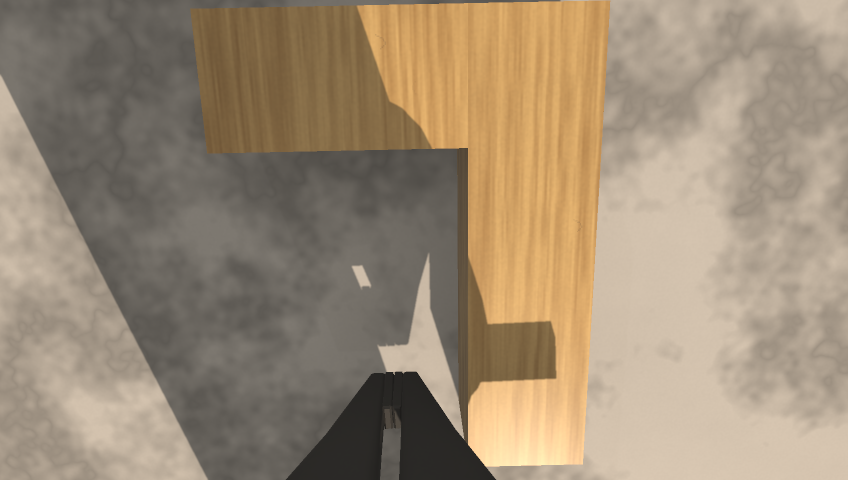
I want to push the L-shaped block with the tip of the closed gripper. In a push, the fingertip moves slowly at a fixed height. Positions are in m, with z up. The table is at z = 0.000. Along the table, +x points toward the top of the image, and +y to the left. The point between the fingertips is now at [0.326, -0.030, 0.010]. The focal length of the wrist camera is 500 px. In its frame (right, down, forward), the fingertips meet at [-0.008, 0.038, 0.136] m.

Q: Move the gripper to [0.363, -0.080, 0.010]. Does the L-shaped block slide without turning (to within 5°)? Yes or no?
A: No

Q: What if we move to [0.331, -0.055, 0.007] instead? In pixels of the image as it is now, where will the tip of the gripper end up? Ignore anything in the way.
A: [488, 358]

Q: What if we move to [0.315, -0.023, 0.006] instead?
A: [372, 409]

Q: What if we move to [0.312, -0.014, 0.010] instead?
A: [338, 426]
